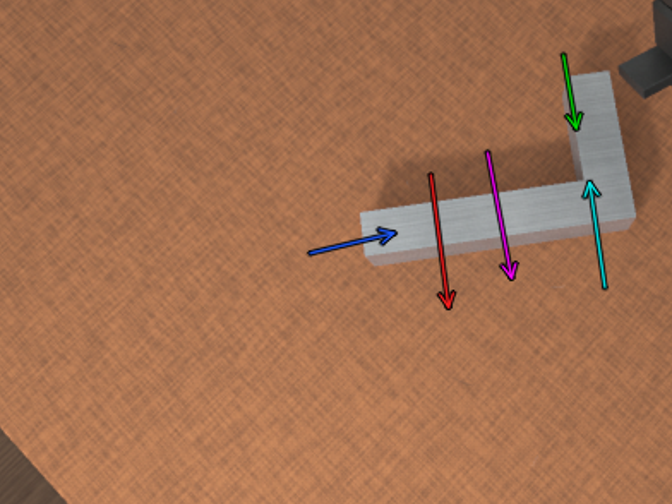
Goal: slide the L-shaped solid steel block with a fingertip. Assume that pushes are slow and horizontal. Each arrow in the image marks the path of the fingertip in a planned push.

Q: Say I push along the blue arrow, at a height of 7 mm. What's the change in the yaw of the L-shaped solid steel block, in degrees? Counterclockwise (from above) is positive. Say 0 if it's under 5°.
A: 0
